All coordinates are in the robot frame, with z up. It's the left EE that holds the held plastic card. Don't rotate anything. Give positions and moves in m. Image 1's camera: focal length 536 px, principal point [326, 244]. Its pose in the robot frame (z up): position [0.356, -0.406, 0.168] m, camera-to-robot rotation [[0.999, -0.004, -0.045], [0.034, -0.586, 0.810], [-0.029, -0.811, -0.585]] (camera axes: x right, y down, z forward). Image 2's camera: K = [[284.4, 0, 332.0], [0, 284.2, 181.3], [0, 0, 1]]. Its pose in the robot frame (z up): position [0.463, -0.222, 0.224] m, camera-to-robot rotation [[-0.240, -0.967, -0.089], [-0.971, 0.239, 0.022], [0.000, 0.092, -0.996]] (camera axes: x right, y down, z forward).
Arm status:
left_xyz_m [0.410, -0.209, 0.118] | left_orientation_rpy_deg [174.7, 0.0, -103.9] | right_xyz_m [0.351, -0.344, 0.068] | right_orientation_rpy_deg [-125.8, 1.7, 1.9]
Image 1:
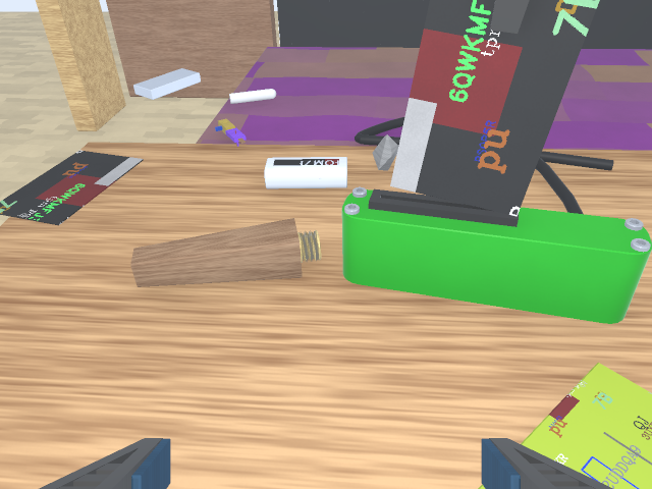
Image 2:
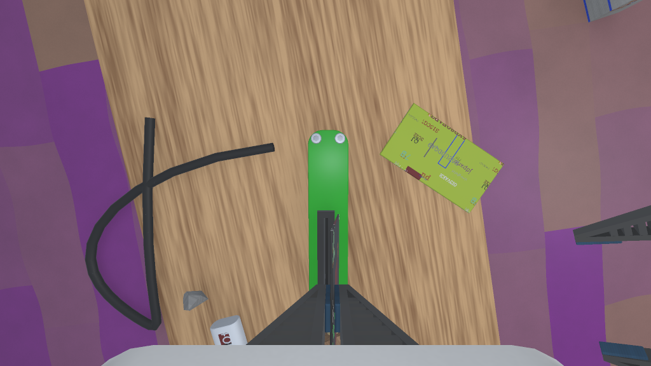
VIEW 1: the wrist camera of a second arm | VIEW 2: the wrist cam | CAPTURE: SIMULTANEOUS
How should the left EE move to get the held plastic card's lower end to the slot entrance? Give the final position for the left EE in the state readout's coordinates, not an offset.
[0.408, -0.200, 0.111]
